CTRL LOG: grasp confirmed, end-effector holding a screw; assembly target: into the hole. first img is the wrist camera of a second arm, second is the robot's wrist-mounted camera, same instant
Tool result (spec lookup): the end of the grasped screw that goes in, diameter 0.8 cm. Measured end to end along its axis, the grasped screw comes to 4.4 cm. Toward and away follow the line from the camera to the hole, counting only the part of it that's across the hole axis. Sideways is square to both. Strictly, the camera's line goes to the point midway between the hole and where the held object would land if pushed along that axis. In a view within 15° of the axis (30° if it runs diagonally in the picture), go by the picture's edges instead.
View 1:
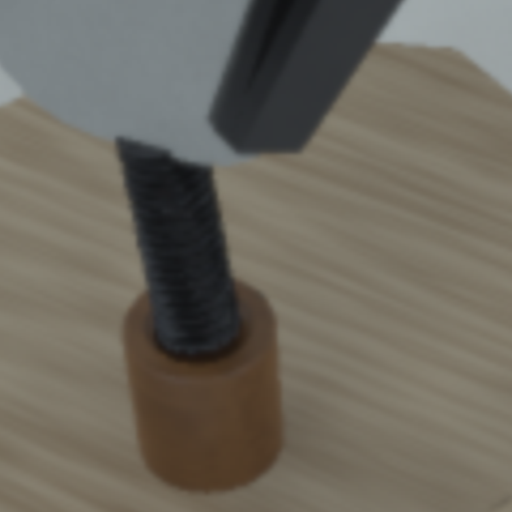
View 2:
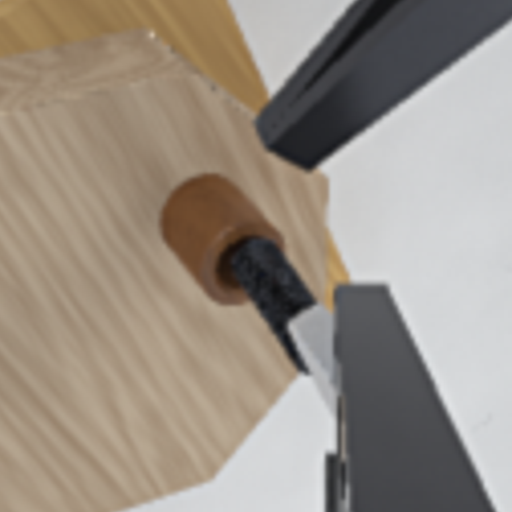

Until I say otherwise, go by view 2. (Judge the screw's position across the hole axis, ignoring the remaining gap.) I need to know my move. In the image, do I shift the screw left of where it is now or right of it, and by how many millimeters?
Left of it, 2 mm
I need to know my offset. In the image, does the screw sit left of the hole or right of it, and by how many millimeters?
Right of it, 2 mm
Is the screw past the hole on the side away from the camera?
No
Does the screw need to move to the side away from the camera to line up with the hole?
Yes
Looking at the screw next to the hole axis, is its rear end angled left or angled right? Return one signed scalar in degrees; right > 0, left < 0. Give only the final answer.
-6
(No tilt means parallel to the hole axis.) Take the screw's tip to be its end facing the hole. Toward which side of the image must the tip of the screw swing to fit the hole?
Left
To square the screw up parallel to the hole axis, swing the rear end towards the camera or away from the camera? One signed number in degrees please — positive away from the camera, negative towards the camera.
-7
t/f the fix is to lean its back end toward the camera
true
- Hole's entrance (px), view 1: (198, 324)
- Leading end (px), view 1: (199, 328)
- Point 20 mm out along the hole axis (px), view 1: (180, 159)
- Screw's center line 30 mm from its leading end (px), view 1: (141, 37)
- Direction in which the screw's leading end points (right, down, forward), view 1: [0.08, 0.71, 0.70]
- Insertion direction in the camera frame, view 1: [-0.01, 0.61, 0.79]
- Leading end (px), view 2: (255, 258)
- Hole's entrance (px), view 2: (244, 265)
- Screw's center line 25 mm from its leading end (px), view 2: (332, 372)
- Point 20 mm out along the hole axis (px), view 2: (306, 336)
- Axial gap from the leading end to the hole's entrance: 2 mm
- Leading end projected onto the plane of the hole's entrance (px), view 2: (250, 253)
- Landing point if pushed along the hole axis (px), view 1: (200, 340)
